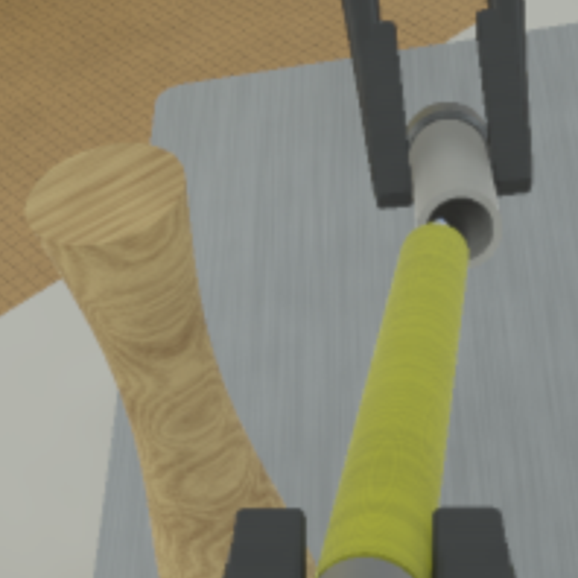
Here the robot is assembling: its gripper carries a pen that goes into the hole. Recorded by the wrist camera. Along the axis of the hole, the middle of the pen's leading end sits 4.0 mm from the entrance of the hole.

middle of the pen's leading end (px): [440, 222]
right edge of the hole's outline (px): [493, 224]
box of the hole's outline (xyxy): [425, 197, 494, 261]
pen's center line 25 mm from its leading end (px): [432, 266]
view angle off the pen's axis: 15 degrees
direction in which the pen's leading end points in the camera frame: [0.11, -0.35, 0.93]
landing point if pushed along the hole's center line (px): [439, 213]
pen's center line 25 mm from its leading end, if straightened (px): [448, 278]
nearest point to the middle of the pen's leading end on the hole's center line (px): [461, 238]
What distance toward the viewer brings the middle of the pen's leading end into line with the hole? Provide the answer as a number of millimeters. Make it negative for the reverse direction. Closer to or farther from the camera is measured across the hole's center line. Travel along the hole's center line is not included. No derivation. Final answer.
-3.2
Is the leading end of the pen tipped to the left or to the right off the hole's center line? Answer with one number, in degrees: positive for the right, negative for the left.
5
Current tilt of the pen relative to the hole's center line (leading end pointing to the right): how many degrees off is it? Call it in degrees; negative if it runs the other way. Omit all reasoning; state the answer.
5
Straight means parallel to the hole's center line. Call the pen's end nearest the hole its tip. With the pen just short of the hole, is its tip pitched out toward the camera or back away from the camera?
Back away from the camera
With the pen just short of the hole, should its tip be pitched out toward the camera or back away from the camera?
Out toward the camera
